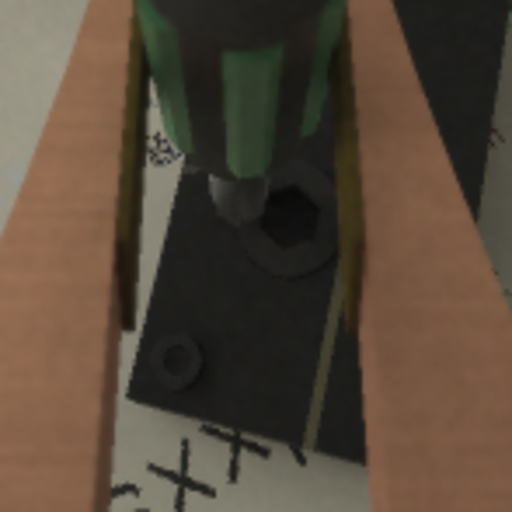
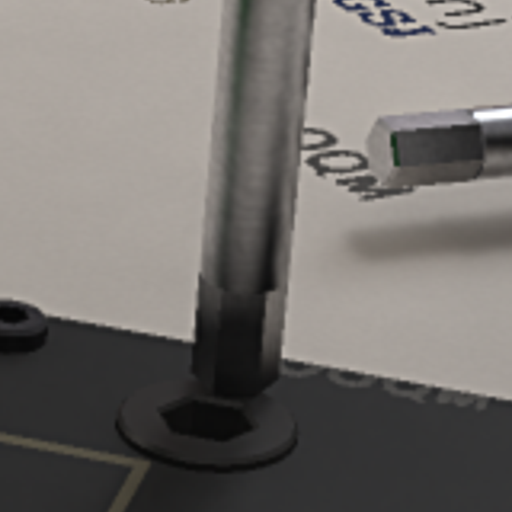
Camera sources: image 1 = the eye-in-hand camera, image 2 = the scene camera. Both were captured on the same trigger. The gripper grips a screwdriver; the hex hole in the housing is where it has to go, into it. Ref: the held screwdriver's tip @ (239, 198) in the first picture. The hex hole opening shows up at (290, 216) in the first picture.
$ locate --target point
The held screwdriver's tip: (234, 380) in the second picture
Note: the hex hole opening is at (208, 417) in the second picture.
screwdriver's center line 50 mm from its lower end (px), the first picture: (239, 125)
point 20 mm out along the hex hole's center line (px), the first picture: (287, 190)
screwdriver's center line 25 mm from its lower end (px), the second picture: (259, 106)
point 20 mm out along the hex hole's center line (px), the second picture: (230, 192)
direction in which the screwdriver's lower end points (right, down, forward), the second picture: [-0.10, 0.88, 0.46]
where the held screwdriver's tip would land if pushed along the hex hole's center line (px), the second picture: (234, 383)
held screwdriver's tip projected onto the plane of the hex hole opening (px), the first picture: (239, 199)
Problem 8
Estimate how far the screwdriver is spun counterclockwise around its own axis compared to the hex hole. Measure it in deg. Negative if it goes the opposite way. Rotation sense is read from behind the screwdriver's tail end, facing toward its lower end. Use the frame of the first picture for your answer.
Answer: 13.5
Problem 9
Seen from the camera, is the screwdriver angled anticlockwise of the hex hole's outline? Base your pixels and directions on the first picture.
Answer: Yes
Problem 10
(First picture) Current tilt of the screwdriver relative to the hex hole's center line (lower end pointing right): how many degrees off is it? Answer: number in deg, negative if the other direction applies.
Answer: -2.5
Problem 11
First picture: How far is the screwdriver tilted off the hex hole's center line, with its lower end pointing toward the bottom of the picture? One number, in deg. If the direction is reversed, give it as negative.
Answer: -0.7
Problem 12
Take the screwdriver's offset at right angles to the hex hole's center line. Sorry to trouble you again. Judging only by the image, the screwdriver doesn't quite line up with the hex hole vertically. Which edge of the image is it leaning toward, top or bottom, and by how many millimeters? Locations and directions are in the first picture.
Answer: Top, 2.2 mm
